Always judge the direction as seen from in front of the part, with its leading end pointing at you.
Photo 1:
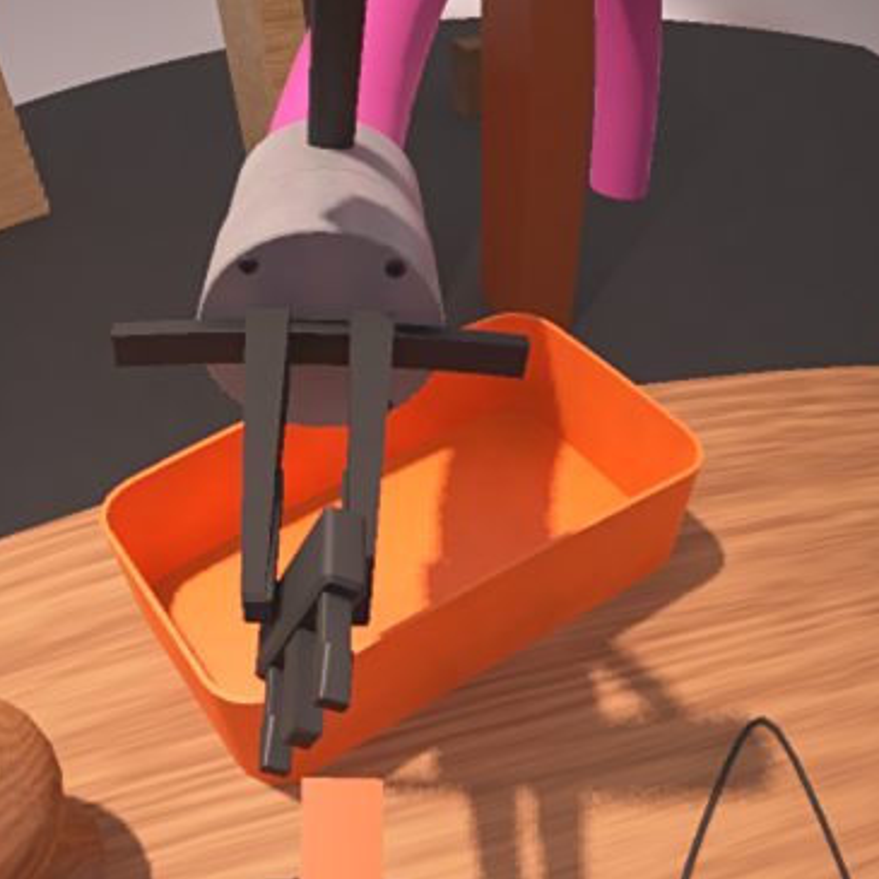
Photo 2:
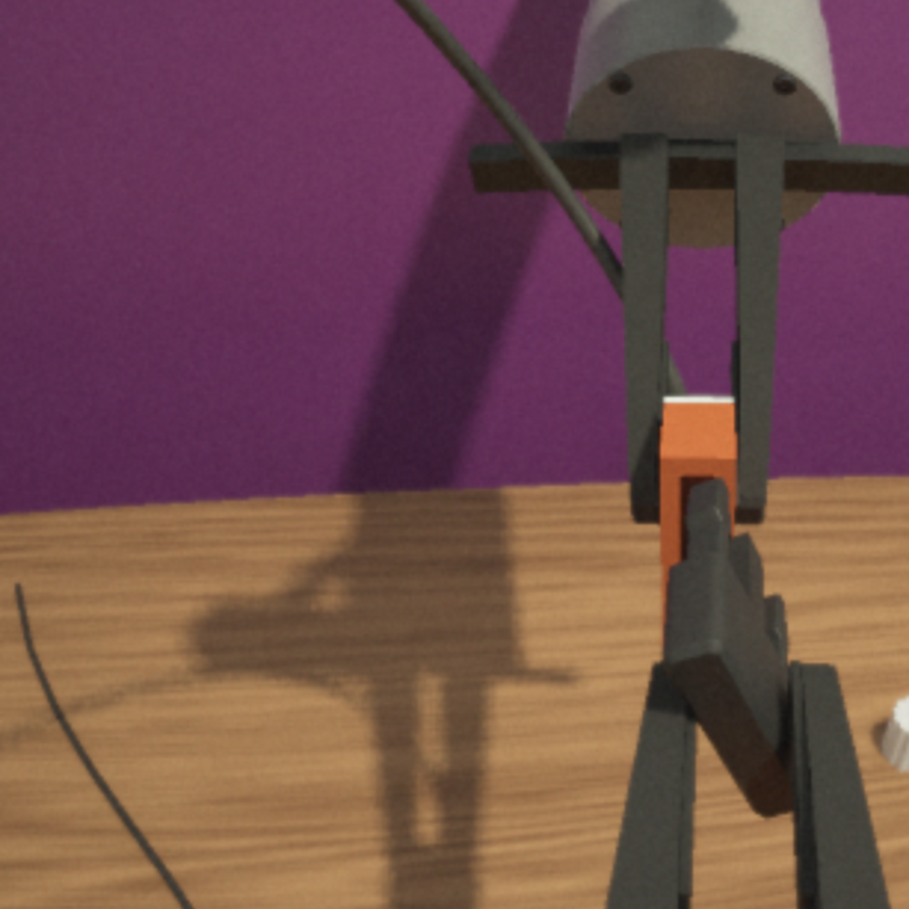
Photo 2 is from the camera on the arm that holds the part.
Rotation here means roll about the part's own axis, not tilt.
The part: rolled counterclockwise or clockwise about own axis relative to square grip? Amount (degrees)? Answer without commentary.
23° clockwise

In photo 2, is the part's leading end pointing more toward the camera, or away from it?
Away
